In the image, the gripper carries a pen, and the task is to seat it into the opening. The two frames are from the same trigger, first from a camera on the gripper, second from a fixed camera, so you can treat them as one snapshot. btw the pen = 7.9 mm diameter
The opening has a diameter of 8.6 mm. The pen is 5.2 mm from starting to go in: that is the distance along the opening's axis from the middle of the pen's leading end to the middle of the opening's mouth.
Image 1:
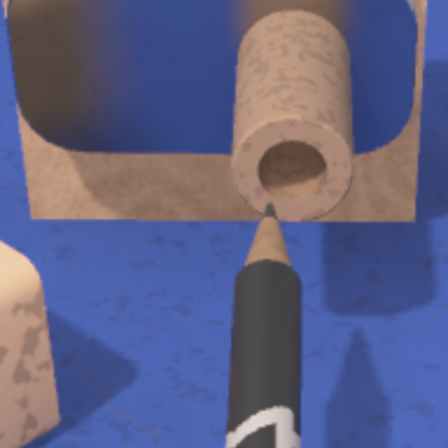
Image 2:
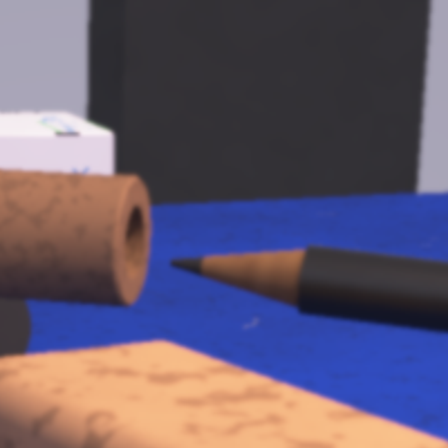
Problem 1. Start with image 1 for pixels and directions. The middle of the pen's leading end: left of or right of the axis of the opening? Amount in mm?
left, 2.7 mm
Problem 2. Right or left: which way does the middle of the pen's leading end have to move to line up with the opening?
right
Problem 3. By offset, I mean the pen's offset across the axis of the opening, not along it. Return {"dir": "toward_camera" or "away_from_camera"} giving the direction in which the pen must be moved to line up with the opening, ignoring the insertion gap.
{"dir": "toward_camera"}
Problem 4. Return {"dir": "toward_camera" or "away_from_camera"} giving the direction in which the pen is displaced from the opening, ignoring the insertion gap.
{"dir": "away_from_camera"}
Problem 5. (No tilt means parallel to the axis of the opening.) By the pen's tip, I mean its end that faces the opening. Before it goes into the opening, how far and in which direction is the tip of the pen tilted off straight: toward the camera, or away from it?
3° toward the camera
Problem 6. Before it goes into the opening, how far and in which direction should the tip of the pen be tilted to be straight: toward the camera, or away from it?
3° away from the camera
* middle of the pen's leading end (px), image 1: (270, 205)
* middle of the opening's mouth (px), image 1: (292, 171)
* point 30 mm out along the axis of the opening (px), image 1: (291, 316)
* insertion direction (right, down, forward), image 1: [-0.02, -0.70, 0.71]
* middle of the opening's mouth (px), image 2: (134, 242)
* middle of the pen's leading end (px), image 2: (170, 262)
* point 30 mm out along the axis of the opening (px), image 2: (389, 259)
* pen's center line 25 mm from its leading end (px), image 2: (385, 289)
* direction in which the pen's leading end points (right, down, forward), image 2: [-0.96, -0.17, 0.24]
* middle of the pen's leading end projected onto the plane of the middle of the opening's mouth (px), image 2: (128, 259)
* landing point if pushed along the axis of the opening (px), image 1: (270, 182)
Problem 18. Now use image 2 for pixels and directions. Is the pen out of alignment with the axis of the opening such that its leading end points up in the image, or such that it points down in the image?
up
